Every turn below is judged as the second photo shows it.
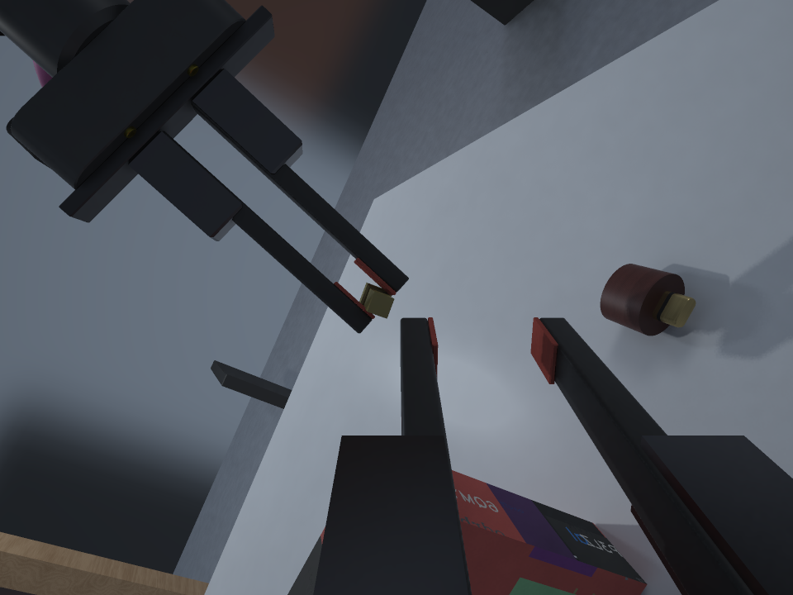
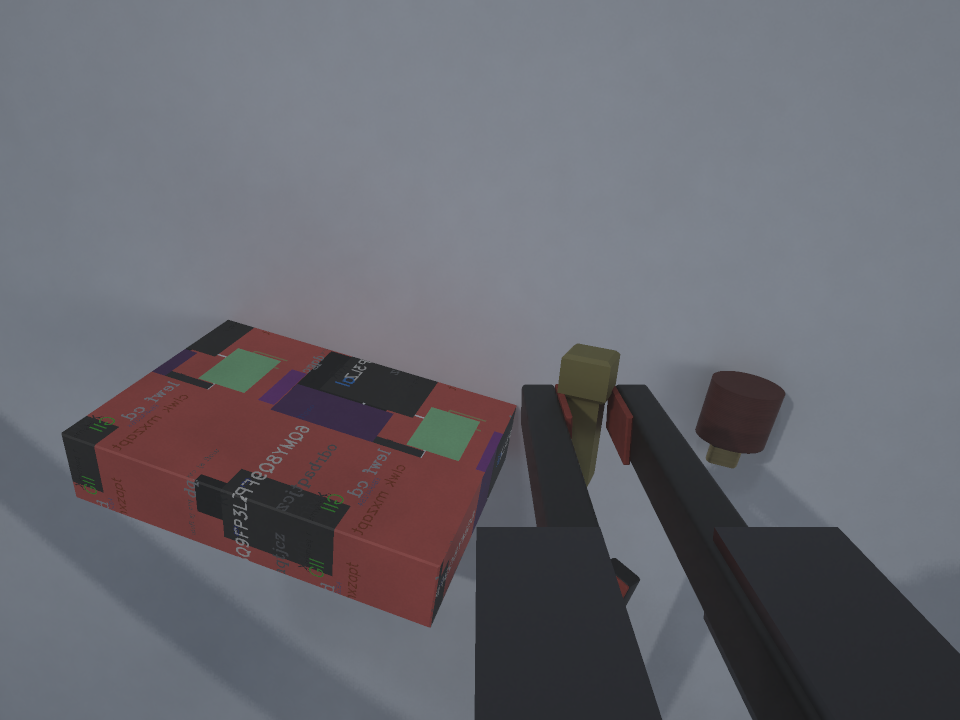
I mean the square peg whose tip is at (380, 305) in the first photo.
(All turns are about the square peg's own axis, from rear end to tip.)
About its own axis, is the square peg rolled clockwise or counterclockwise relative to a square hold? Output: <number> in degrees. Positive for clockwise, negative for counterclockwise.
22
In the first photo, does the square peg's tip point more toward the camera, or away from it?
Toward
